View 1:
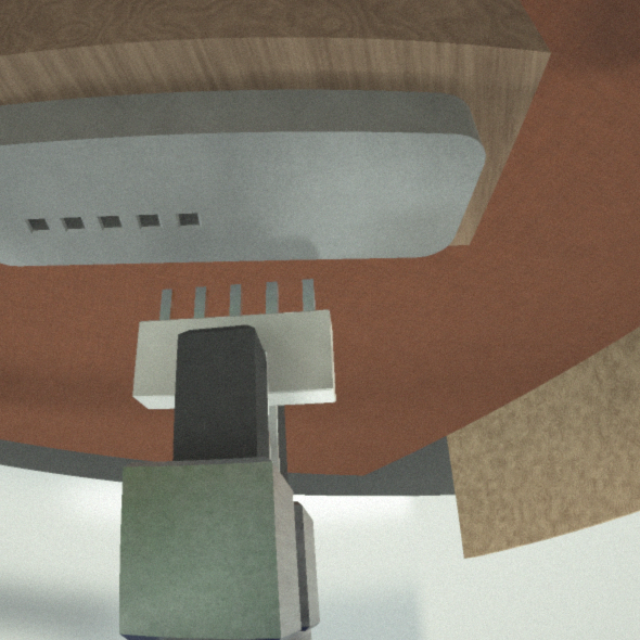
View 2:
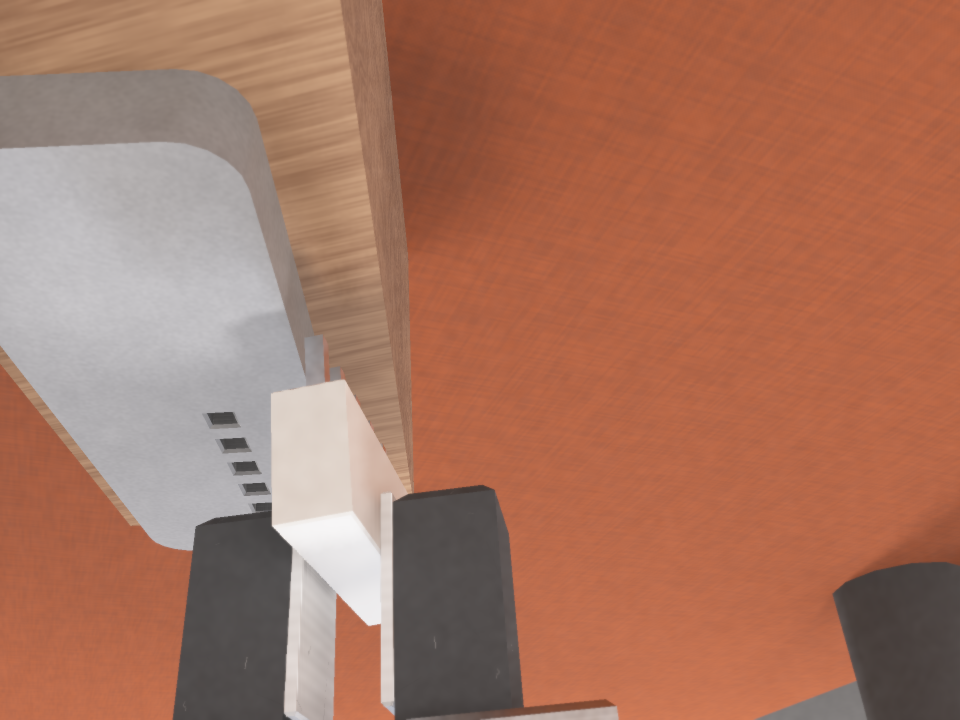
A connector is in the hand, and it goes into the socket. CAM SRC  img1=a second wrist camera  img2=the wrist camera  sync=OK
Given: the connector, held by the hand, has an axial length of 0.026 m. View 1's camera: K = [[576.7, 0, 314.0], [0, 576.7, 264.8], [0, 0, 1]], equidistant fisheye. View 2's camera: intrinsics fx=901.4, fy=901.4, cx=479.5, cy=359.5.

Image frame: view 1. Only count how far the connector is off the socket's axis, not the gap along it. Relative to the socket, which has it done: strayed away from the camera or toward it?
away

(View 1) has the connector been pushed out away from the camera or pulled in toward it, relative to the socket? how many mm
pushed out away from the camera, 15 mm

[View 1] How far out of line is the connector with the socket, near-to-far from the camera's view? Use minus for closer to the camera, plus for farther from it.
+15 mm

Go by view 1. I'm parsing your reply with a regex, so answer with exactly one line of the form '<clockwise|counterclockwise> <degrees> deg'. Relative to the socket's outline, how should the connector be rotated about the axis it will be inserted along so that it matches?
clockwise 9 deg

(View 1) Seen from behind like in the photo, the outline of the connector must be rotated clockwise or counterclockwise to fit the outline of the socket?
clockwise

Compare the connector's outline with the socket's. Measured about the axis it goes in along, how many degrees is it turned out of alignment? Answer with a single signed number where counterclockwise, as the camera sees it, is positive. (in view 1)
+9 degrees

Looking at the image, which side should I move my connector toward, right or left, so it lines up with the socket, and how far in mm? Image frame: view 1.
Left, 28 mm

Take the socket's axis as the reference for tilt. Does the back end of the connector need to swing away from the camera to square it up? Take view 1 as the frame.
No

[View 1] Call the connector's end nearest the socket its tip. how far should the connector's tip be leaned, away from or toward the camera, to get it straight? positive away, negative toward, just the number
+4°
